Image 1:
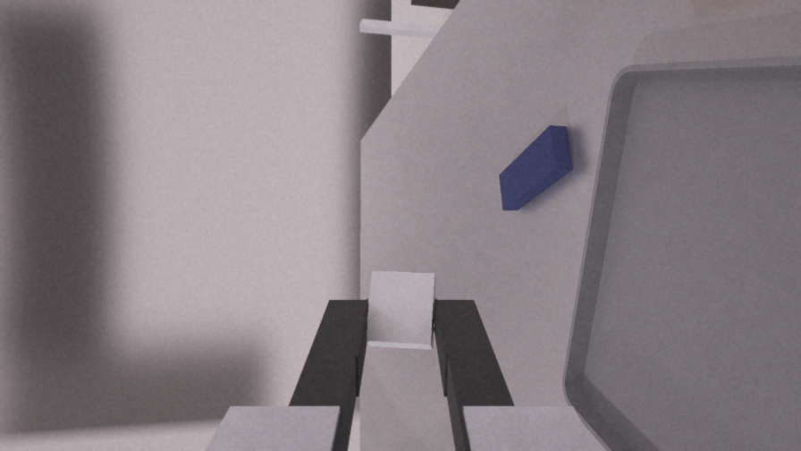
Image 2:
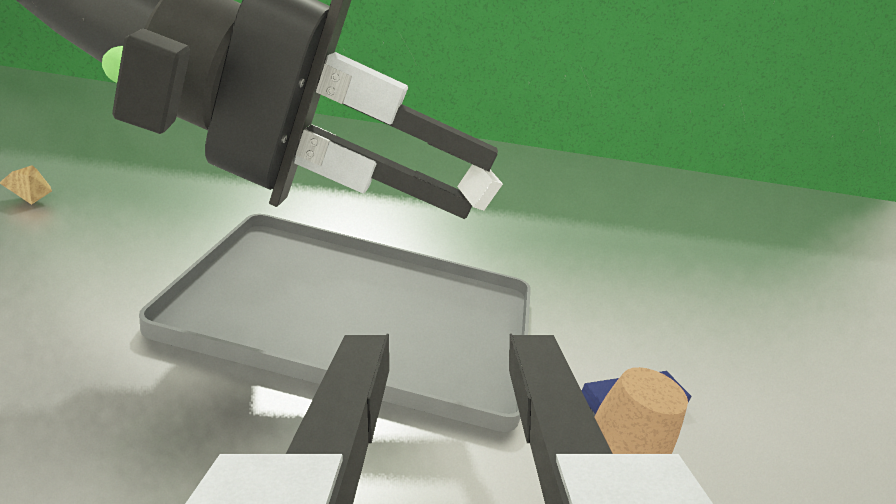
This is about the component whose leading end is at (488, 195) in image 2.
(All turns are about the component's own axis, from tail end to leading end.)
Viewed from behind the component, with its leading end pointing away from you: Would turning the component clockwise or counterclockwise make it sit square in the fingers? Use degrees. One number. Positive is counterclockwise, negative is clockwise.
-8
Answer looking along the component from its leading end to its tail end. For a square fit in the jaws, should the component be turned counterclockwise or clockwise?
counterclockwise
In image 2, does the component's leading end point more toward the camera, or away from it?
toward
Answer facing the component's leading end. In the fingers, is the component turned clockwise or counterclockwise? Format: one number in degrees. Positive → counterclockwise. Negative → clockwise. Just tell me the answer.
-8
